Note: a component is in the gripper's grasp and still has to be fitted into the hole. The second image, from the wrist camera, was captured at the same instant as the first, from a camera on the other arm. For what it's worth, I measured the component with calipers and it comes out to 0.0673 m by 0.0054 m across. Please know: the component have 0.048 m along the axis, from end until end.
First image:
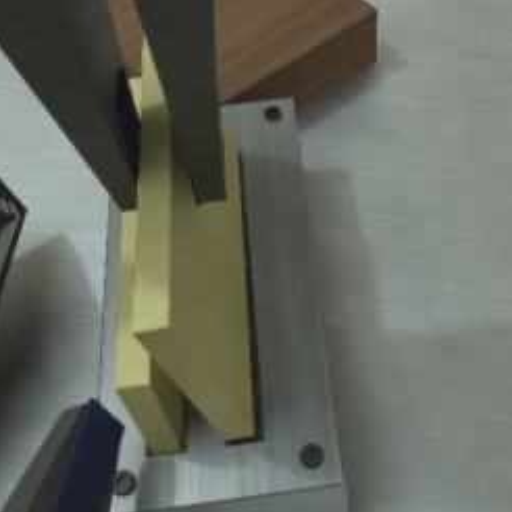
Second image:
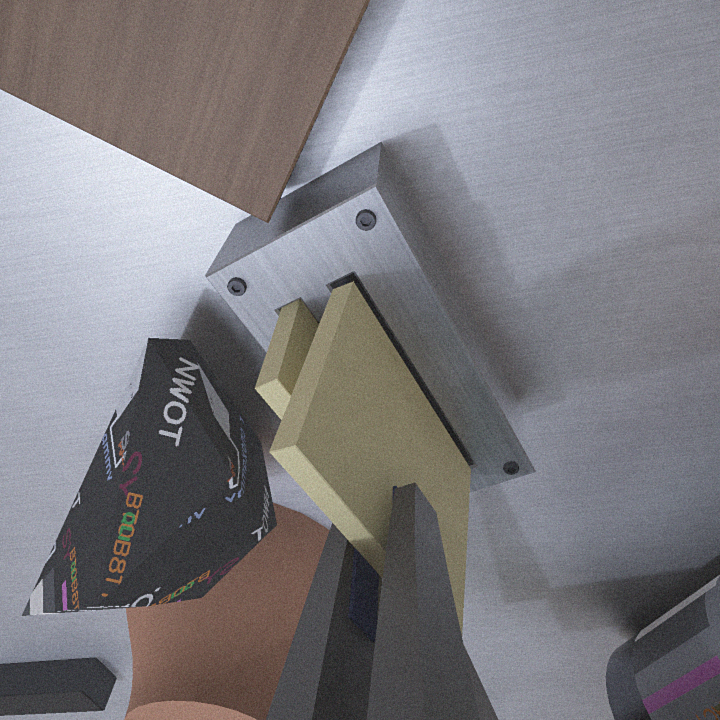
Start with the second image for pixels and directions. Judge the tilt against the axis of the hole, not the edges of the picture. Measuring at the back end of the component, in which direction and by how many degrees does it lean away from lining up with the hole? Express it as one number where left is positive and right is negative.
+7°
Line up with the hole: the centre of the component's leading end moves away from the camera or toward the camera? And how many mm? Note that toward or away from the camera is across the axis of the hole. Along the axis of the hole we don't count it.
0 mm
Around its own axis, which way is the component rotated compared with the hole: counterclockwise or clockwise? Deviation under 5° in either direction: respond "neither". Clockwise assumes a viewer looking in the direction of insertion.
neither
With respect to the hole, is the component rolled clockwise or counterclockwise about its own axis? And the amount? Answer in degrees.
Clockwise, 1°
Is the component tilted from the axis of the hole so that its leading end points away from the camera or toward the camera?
Toward
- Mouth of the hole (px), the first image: (233, 278)
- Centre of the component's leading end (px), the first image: (232, 276)
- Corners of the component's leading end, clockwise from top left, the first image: (215, 152), (237, 147), (254, 435), (226, 440)
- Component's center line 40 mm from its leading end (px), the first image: (170, 167)
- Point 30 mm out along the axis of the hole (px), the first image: (214, 195)
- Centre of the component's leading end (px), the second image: (409, 388)
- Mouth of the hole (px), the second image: (409, 385)
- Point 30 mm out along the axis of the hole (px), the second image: (410, 474)
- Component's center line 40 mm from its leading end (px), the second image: (385, 525)
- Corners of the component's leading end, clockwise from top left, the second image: (333, 288), (353, 281), (471, 468), (453, 472)
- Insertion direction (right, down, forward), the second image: [0.06, -0.59, 0.80]
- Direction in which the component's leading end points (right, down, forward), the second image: [0.18, -0.65, 0.74]
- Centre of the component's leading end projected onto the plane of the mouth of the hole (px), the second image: (409, 386)
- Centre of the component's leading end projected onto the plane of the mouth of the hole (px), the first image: (233, 278)
